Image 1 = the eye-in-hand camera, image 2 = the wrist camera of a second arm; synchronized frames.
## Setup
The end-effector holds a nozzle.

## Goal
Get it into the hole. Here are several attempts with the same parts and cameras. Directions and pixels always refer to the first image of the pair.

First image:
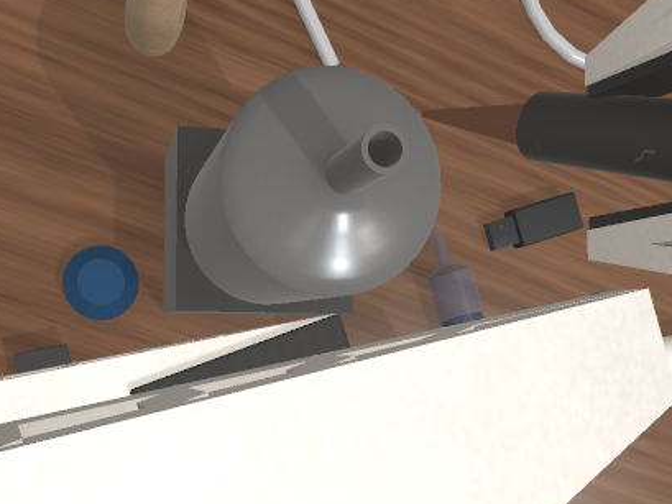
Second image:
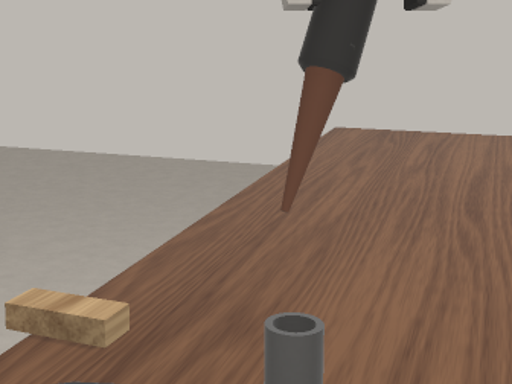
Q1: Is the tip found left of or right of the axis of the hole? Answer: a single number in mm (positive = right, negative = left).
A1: 0.0
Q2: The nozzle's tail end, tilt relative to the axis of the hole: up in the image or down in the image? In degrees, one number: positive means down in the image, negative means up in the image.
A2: 17.0
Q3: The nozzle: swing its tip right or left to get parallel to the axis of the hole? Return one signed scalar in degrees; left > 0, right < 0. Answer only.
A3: -19.6
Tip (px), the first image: [424, 114]
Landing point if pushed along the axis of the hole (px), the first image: [384, 139]
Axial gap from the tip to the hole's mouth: 19.4 mm

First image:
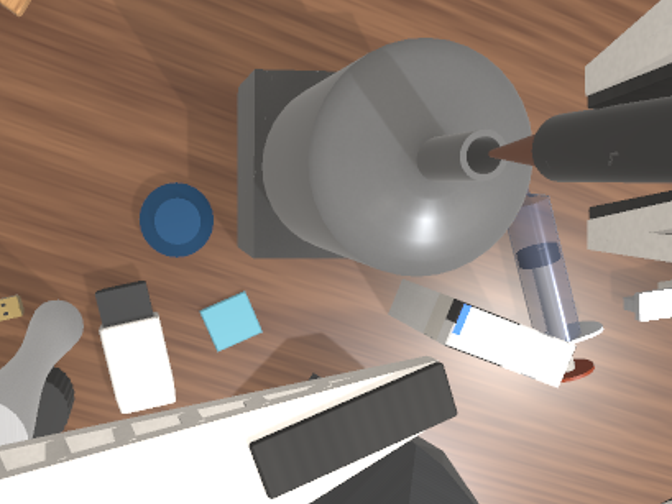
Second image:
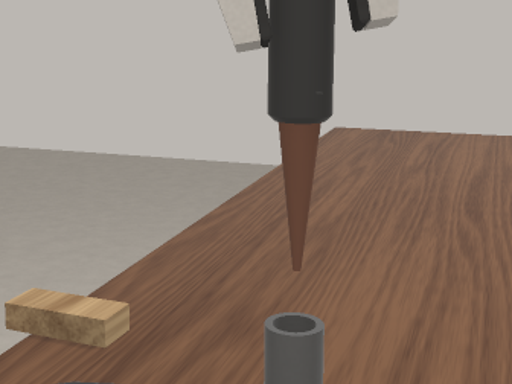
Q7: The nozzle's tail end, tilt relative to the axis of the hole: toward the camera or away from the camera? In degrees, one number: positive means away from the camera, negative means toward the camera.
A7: -0.2
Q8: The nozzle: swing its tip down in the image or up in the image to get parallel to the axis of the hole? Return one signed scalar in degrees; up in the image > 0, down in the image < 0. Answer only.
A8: -0.2
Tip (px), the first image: [492, 153]
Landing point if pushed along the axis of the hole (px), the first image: [469, 155]
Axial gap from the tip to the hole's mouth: 10.4 mm

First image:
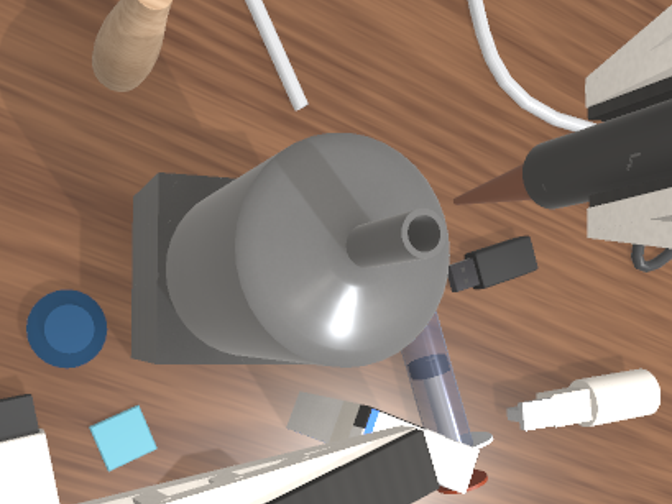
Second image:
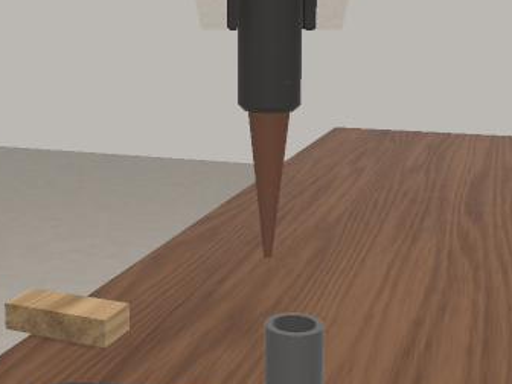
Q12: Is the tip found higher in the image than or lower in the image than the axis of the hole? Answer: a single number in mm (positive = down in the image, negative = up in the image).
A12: -4.5
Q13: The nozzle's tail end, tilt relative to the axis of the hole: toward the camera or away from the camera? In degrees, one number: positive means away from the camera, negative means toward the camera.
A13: 0.0
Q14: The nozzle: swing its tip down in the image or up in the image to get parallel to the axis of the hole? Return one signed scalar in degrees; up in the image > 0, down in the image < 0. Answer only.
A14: 0.0
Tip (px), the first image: [456, 201]
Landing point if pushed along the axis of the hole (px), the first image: [423, 210]
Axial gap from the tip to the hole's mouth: 11.7 mm
